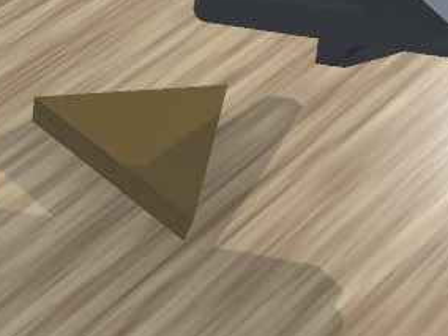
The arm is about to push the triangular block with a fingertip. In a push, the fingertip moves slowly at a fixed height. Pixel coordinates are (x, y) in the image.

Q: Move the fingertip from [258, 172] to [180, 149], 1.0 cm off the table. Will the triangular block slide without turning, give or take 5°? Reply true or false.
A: true

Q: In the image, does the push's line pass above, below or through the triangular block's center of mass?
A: Through it

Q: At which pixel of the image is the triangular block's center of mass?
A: [146, 142]

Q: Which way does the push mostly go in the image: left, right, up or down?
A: left
